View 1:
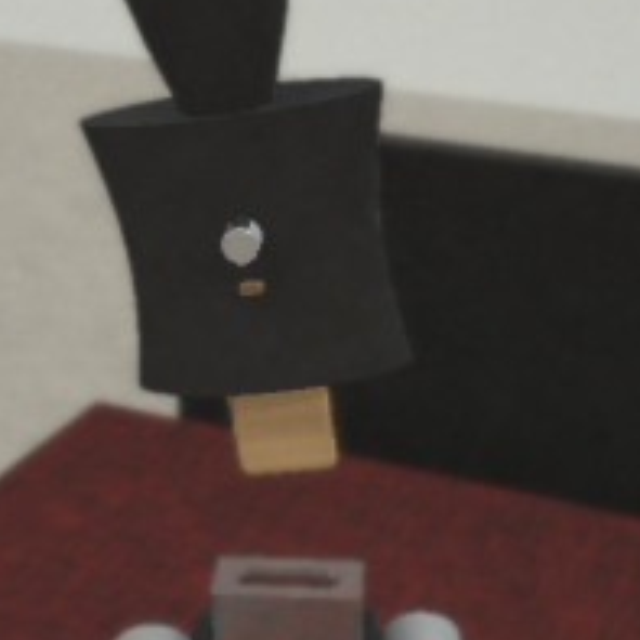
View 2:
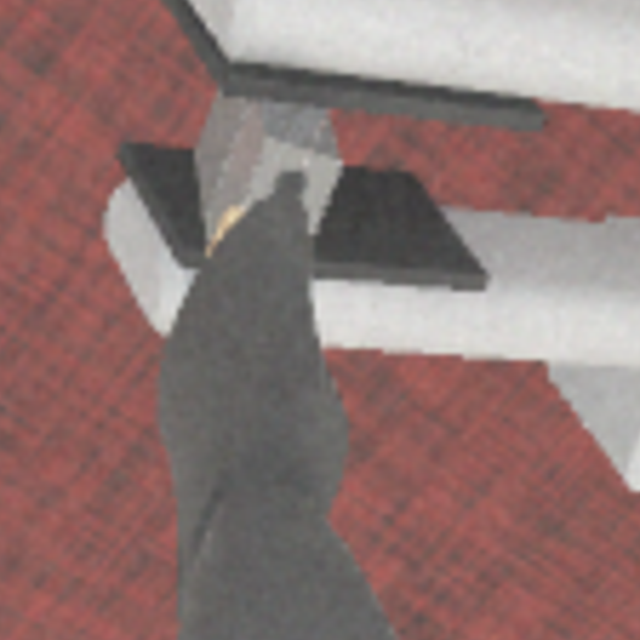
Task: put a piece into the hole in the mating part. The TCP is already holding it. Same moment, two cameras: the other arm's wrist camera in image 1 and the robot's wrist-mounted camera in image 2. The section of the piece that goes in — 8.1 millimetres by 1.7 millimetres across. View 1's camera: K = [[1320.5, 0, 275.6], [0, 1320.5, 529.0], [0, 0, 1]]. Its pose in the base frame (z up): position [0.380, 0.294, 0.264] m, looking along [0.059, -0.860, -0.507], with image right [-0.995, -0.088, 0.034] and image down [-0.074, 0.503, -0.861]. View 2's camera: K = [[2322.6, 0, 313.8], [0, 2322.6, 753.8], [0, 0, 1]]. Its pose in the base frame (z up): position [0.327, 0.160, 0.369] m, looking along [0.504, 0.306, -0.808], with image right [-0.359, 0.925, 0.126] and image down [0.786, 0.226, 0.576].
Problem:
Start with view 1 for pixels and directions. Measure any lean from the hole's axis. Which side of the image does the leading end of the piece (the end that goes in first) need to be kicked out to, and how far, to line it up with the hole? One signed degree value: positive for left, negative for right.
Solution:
8°

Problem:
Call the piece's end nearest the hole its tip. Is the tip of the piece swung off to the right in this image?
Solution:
Yes.

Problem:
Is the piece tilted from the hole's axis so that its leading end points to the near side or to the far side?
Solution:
far side

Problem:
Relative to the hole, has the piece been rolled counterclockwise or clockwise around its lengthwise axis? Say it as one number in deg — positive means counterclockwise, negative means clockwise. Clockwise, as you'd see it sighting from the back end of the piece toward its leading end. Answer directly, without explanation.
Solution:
0

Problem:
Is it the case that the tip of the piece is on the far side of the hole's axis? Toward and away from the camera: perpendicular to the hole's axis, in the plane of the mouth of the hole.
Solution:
yes

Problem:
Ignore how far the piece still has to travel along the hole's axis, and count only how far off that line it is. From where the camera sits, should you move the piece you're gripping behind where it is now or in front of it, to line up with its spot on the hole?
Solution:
In front

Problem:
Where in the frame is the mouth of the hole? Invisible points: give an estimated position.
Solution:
(288, 577)

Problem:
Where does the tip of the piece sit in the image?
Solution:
(289, 466)

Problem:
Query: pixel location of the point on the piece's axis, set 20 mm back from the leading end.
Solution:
(251, 239)

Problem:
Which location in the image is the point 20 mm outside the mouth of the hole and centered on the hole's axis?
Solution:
(285, 353)

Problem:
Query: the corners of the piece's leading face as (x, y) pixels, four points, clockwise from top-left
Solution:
(246, 465), (334, 457), (333, 467), (244, 475)

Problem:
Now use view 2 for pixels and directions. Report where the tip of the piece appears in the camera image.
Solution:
(219, 251)

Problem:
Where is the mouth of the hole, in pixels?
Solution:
(276, 222)

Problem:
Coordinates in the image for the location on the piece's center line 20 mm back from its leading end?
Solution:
(245, 423)

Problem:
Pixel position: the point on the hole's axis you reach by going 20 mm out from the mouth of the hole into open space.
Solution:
(302, 348)

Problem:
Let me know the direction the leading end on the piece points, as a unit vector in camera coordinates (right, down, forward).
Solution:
[-0.11, -0.72, 0.69]

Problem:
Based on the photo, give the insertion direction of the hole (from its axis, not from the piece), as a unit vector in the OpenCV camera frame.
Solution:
[-0.10, -0.61, 0.79]

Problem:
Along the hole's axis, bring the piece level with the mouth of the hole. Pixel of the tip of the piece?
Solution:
(212, 205)

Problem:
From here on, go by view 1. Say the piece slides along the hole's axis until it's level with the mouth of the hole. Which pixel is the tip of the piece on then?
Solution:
(290, 546)

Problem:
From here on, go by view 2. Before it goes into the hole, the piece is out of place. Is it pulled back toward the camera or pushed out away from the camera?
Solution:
Pulled back

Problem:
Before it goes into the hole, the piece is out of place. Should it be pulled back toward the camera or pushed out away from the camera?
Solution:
Pushed out
